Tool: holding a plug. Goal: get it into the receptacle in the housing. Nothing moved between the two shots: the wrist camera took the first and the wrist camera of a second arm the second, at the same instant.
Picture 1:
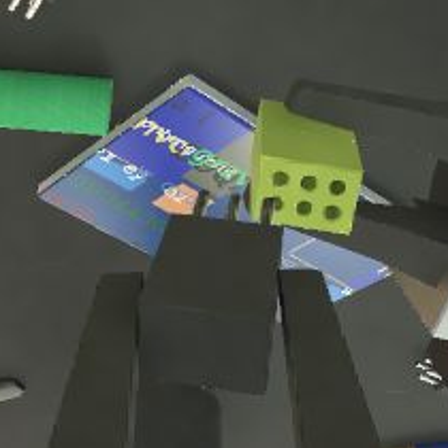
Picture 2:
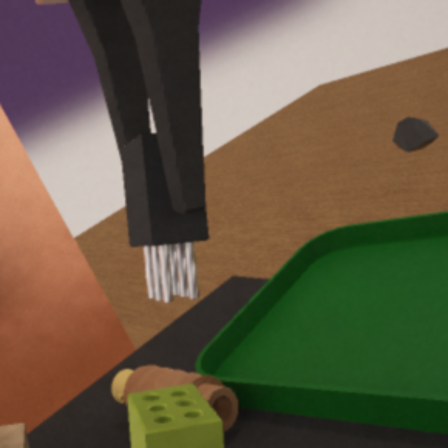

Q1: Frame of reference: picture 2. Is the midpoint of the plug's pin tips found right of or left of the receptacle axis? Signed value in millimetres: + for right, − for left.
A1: 1.7
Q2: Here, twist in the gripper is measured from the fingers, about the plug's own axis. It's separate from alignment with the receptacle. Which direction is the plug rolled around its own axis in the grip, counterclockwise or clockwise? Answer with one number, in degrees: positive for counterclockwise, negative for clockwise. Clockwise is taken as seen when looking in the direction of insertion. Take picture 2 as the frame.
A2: -3
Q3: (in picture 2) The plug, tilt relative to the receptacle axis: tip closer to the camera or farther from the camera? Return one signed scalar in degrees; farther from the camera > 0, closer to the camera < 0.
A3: -6
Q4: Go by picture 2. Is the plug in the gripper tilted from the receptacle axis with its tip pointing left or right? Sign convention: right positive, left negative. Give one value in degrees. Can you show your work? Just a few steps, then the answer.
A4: Tip at x=173, y=297
30 mm back along its center line: x=157, y=145
If it were straight, that would be at x=162, y=143
The difference has a component of 4.3 px left
At about 5.17 px/mm, that's 4.3 / 5.17 = 0.8 mm
Its rear end leans asin(0.8 / 30) = 2° that way, so its tip points right
Answer: 2
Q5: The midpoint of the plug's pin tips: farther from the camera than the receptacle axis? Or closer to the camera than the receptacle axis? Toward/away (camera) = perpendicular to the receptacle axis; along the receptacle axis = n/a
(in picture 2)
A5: Farther
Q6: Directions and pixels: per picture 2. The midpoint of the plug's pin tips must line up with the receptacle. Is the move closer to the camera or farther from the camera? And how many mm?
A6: Closer, 13.7 mm
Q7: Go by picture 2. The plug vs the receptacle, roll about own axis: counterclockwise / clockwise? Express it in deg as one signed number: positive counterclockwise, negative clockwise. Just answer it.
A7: 6
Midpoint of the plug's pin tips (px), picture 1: x=235, y=213
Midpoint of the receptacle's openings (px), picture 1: x=306, y=196
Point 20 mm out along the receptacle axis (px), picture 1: x=314, y=265
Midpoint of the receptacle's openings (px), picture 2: x=171, y=404
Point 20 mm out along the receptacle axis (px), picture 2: x=163, y=292
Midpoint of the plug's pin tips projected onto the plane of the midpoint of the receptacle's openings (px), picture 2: x=178, y=377
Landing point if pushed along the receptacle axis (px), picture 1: x=237, y=163
